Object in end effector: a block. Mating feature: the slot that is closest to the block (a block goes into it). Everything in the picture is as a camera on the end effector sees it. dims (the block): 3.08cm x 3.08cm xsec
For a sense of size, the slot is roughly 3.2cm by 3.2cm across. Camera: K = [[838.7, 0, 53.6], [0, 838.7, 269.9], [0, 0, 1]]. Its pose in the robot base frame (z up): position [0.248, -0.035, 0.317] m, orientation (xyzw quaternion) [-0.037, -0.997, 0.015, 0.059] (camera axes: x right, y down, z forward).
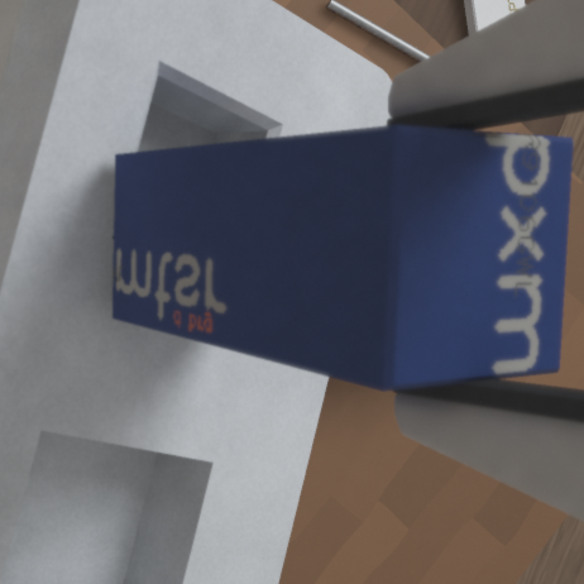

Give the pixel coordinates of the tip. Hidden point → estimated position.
(181, 236)
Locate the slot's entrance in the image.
(202, 177)
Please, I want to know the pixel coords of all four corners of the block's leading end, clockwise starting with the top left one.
(117, 158), (244, 164), (239, 307), (114, 313)
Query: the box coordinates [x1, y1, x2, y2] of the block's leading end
[114, 158, 244, 313]
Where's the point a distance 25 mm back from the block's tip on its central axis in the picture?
(262, 242)
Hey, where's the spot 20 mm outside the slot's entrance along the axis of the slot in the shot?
(276, 176)
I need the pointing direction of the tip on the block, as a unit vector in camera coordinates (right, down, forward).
[-0.41, -0.08, 0.91]
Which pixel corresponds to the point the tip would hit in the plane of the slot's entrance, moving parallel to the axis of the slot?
(169, 235)
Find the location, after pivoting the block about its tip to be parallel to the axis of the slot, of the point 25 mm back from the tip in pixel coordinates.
(276, 243)
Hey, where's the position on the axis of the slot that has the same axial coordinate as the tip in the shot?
(215, 177)
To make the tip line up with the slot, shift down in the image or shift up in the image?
up
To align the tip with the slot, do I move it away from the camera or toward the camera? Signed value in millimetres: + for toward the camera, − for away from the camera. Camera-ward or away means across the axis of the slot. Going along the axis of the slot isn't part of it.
-8.2
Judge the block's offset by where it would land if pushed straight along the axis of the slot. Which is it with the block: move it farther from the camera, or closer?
Move it farther from the camera, 8.2 mm.
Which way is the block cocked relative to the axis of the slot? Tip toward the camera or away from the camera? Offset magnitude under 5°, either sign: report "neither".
away
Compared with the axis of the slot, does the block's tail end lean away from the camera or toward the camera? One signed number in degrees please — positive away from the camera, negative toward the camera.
-7
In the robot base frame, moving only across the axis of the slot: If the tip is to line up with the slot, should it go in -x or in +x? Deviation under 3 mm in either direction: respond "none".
-x
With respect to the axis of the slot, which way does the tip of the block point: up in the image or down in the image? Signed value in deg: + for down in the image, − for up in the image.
+1
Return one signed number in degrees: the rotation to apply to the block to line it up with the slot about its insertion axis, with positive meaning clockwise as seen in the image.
16
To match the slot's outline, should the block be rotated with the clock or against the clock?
with
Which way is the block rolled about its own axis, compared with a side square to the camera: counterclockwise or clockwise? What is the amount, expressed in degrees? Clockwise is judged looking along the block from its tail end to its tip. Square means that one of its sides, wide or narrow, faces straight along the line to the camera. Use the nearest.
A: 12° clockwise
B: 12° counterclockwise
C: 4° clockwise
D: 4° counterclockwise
D
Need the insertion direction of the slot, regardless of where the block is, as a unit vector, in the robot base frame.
[0.41, -0.14, -0.90]
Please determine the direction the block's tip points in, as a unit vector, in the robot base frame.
[0.30, -0.13, -0.95]
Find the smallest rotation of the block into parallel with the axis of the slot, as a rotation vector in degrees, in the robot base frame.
[-1, -7, 1]
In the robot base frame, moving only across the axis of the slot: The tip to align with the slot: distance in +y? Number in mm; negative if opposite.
-11.4
